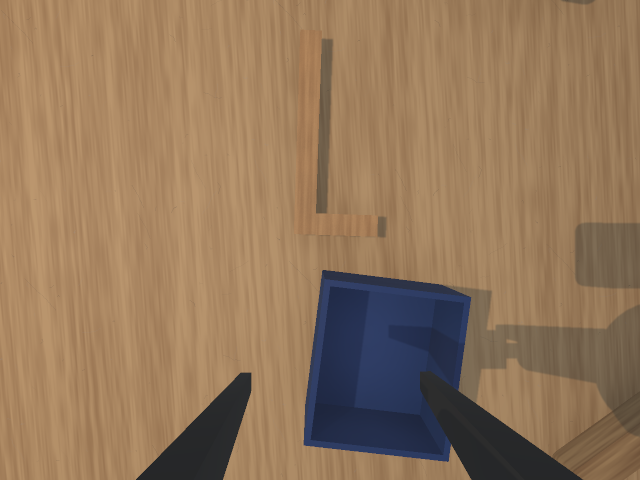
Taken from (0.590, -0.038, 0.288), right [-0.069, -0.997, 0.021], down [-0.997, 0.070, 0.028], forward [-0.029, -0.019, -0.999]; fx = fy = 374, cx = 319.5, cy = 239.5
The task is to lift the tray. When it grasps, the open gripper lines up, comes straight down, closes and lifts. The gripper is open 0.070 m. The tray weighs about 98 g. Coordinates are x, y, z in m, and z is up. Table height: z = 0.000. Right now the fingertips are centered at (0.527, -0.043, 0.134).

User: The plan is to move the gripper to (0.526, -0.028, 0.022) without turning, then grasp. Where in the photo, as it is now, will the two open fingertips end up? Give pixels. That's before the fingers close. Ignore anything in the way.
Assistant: (256, 321) and (354, 320)

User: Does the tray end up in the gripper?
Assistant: Yes

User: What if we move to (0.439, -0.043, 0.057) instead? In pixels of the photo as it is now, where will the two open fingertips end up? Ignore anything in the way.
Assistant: (282, 469) and (393, 467)

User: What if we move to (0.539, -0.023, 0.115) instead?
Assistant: (212, 343) and (364, 342)

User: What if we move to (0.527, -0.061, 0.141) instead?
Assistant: (292, 384) and (468, 383)

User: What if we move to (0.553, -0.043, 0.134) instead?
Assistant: (246, 320) and (416, 319)

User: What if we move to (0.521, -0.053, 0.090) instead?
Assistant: (283, 357) and (414, 357)

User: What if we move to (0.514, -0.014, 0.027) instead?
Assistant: (235, 340) and (335, 339)

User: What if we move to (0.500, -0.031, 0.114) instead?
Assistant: (236, 422) and (384, 421)

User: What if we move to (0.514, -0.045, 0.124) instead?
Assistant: (262, 401) and (420, 400)
